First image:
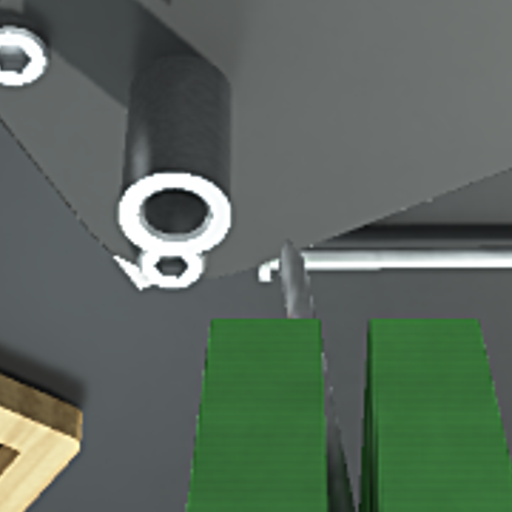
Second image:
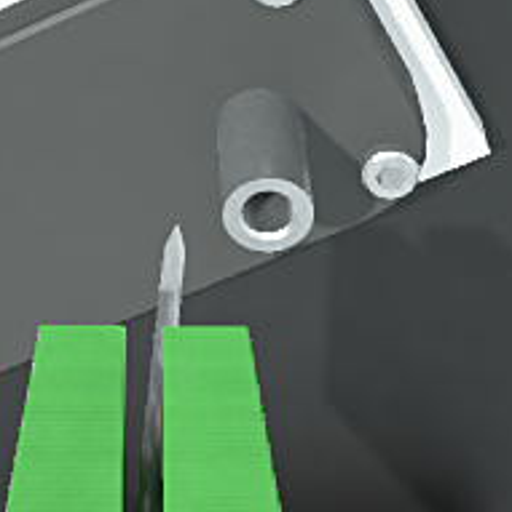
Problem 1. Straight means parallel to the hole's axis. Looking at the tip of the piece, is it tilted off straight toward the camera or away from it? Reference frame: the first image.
Away
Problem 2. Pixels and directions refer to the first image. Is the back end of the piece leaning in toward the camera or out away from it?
toward
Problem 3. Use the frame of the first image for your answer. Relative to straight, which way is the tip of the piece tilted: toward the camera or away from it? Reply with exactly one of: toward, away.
away
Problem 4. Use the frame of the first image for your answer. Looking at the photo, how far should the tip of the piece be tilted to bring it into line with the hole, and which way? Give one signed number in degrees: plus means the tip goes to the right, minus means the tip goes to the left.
5°
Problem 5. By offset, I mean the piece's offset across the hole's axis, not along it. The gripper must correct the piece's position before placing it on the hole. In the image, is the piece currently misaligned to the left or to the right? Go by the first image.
To the right
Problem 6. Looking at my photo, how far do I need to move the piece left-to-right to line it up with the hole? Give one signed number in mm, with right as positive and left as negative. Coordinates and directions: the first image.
-8 mm
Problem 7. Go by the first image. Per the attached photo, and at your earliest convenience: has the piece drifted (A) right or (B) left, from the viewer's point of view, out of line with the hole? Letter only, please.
A
